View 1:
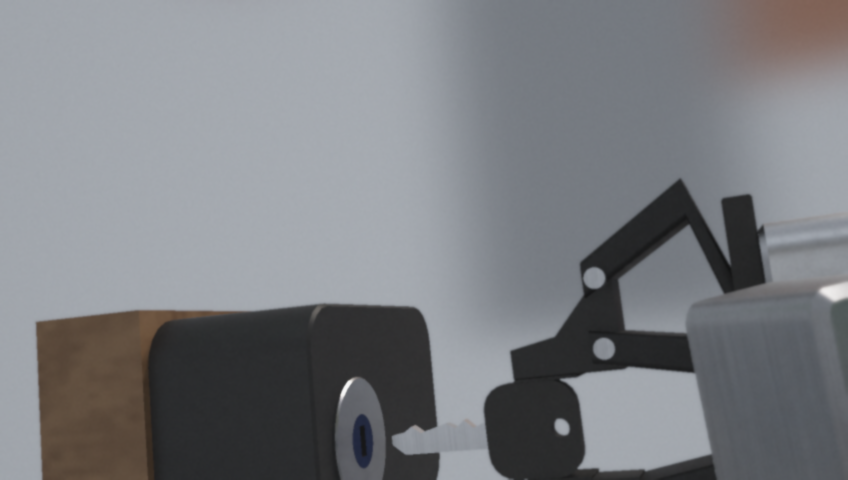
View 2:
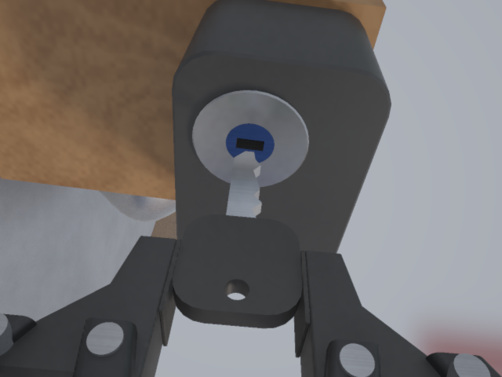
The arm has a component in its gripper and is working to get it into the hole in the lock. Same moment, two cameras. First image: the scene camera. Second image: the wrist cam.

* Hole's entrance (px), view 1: (363,441)
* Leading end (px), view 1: (394,439)
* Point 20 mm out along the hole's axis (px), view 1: (441,436)
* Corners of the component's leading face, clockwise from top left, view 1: (391,436), (396,434), (397,443), (392,445)
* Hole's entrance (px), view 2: (250,144)
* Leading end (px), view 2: (249,156)
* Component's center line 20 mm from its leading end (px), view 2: (244,212)
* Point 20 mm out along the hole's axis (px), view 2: (243,195)
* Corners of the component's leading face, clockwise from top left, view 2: (245,151), (254,151), (253,161), (244,160)
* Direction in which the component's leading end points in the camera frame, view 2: [0.05, -0.63, 0.77]
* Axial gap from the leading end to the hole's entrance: 9.3 mm
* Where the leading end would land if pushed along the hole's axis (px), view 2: (252,134)
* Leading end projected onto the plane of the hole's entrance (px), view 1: (358,441)

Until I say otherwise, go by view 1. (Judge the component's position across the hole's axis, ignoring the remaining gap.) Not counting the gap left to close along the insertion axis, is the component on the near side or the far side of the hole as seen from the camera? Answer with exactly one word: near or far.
near

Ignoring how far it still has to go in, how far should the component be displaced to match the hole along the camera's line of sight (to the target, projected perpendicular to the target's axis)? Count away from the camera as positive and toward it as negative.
+3.1 mm

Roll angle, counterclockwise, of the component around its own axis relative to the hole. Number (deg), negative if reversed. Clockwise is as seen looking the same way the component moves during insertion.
1

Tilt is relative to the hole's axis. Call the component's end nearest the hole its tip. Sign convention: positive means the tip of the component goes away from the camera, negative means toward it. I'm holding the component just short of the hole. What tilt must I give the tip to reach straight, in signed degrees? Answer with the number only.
-2

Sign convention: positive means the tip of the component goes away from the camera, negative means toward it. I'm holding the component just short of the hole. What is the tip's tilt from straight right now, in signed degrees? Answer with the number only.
2

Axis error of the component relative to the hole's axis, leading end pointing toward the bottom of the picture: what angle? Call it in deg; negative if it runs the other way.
1
